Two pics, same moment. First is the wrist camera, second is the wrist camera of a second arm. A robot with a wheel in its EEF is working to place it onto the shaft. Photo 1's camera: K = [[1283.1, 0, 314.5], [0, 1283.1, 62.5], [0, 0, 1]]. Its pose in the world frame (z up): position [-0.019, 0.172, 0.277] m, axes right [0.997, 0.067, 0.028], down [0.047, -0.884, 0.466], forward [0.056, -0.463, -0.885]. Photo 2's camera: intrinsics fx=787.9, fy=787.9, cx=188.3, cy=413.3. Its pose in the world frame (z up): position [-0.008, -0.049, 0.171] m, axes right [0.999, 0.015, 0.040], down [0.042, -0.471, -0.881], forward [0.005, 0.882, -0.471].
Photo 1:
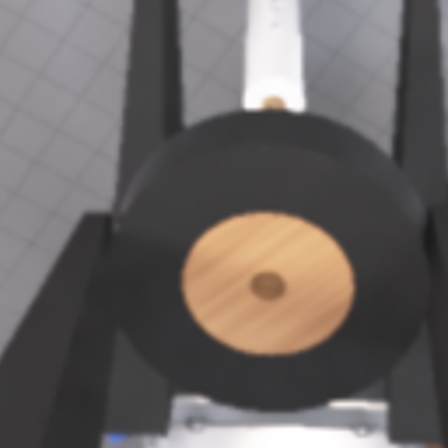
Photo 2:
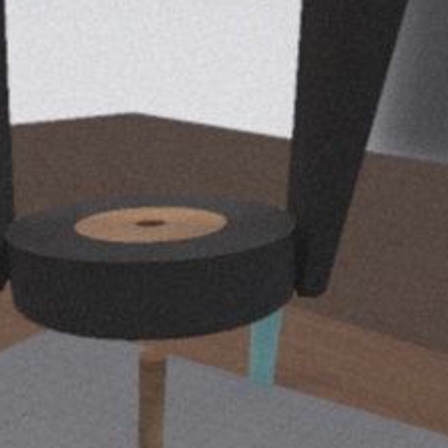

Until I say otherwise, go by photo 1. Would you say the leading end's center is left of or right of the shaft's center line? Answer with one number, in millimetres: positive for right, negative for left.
0.0
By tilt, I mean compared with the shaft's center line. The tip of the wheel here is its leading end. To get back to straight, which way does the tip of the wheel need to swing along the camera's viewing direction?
Toward the camera
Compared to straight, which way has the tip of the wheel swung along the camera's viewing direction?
Away from the camera
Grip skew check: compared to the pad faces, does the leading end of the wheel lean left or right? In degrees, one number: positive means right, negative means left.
4
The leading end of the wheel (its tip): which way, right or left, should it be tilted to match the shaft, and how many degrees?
Left, 4°
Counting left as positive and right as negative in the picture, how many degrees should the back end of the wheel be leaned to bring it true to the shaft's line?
-4°
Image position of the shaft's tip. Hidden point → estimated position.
(273, 199)
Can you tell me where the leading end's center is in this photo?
(273, 240)
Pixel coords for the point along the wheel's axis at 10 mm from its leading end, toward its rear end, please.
(268, 282)
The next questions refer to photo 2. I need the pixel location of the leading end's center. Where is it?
(154, 293)
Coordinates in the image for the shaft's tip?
(152, 355)
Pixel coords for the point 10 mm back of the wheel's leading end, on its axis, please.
(150, 228)
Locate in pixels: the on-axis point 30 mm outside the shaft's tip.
(156, 162)
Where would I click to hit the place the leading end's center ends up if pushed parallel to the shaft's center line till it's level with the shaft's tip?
(152, 355)
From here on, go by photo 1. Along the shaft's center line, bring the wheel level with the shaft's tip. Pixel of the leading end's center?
(273, 198)
